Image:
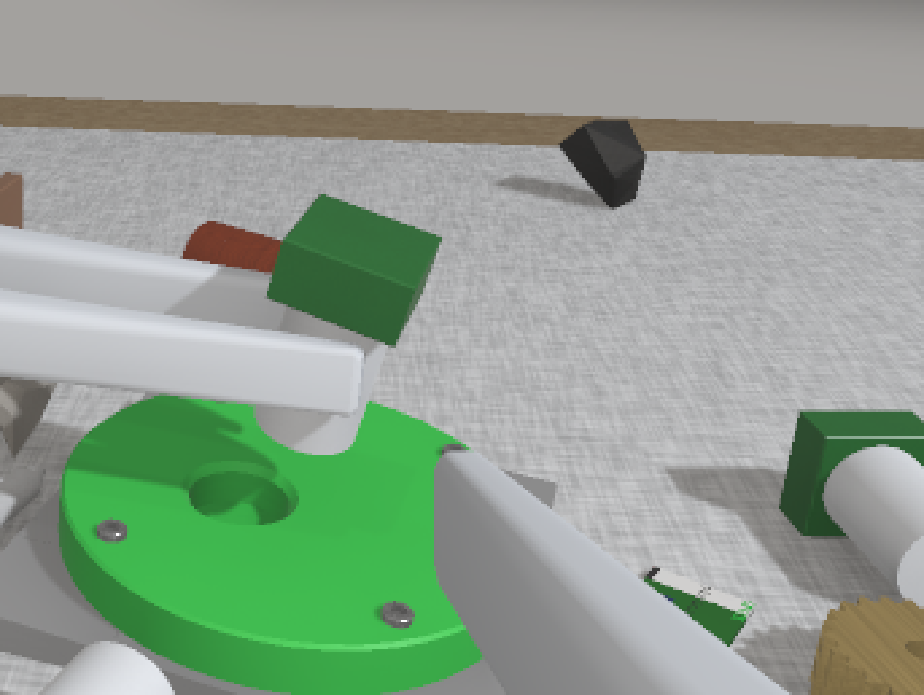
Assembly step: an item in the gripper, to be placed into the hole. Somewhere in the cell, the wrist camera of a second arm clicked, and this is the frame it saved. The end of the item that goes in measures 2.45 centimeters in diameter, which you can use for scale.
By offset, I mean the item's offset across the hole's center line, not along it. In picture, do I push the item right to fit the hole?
No
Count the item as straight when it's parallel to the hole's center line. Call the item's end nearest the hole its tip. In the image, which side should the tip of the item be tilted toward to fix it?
Right
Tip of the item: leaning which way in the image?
Left
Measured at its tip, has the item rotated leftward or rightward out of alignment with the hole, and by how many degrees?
Leftward, 8°
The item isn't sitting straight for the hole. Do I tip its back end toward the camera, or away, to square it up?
Away
